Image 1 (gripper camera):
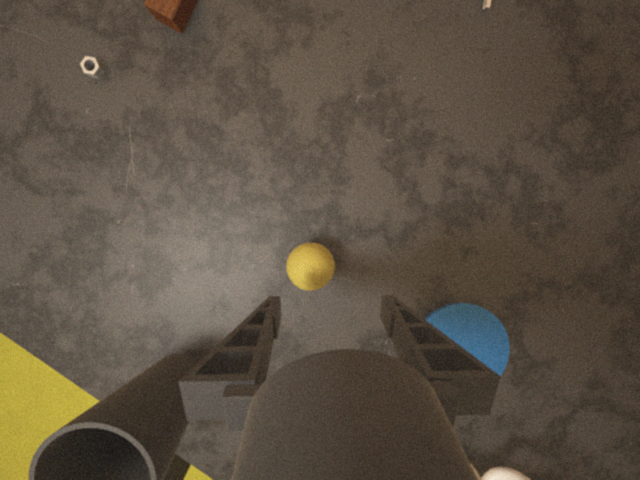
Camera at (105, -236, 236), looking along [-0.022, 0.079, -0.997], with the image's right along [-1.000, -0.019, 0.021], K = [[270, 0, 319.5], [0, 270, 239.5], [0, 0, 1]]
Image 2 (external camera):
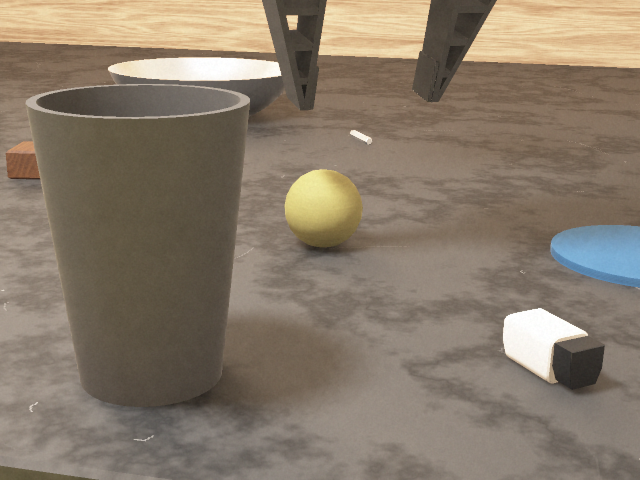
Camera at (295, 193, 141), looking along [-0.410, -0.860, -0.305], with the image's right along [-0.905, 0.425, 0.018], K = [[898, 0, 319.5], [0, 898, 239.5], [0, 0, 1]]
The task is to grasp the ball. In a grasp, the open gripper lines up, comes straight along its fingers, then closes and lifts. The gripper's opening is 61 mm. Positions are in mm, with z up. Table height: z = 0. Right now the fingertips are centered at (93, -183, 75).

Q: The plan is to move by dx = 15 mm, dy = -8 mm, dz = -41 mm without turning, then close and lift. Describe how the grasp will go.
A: It slips out of the fingers as they lift.

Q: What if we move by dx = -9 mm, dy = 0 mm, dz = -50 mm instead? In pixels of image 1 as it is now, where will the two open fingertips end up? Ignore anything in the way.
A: (300, 286) and (376, 285)

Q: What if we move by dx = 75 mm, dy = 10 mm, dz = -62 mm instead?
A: (200, 292) and (273, 291)
